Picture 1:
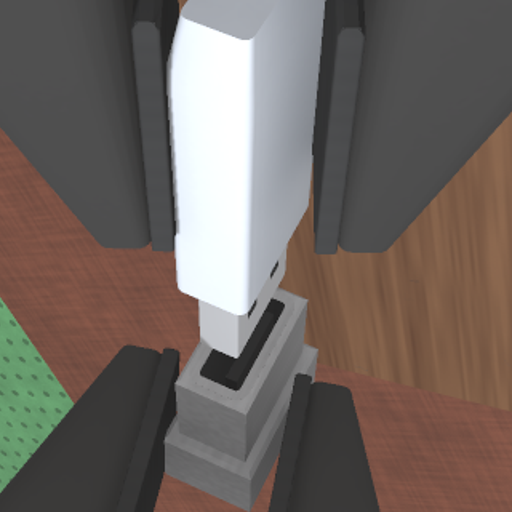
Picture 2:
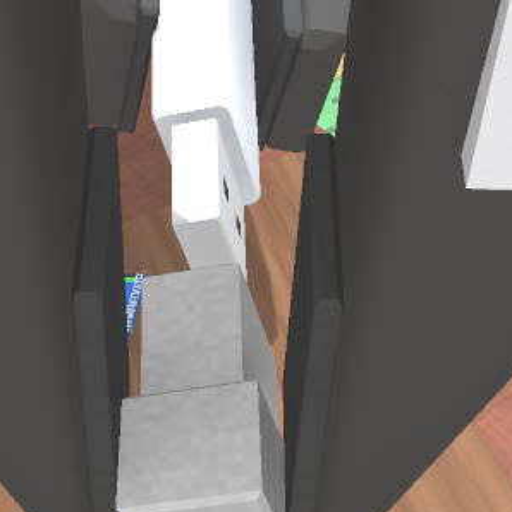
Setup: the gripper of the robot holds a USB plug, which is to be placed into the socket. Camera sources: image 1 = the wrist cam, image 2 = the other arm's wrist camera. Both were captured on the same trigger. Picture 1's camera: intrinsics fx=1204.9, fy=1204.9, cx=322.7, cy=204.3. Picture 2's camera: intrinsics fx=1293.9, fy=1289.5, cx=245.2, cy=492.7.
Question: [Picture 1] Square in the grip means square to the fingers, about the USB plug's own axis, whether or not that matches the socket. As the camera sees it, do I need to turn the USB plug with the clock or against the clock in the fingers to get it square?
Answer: against

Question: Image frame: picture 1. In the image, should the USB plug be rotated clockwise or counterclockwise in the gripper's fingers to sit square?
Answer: counterclockwise

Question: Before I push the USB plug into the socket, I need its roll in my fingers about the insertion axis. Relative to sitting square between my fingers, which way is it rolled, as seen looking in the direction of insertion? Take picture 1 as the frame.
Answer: Clockwise
